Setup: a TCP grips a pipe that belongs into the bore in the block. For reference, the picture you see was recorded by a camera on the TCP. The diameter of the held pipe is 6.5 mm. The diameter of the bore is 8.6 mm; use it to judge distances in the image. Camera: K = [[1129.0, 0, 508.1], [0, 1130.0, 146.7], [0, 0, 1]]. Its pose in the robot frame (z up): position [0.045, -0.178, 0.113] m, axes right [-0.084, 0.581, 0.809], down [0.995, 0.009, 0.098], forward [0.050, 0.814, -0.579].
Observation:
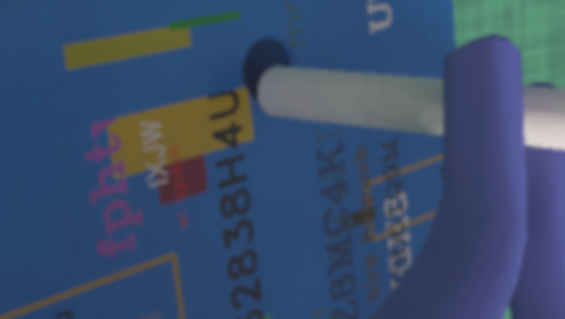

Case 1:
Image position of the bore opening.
(270, 70)
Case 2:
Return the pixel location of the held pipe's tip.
(277, 91)
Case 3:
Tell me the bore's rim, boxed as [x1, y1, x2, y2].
[246, 38, 294, 102]
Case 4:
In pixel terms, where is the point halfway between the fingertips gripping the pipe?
(510, 72)
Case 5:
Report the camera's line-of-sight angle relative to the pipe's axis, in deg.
43 degrees
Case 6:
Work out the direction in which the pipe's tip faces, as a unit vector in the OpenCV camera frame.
[-0.81, -0.09, 0.58]
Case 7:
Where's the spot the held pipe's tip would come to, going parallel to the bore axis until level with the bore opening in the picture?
(253, 89)
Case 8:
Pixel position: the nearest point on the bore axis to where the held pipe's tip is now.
(294, 72)
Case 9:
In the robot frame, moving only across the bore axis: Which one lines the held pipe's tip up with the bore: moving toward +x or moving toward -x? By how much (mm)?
-x, 2.7 mm
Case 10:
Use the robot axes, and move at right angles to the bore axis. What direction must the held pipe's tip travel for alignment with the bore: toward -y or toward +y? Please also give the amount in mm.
+y, 2.8 mm
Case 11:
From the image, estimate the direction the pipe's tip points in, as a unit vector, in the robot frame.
[0.00, 0.00, -1.00]
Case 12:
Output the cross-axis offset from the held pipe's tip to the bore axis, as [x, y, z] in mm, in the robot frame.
[-2.7, 2.8, 0.0]
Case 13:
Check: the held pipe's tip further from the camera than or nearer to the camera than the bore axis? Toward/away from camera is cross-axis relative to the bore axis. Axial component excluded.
nearer
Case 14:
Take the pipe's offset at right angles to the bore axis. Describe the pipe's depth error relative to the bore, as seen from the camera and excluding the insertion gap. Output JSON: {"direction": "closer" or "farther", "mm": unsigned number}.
{"direction": "closer", "mm": 2.7}
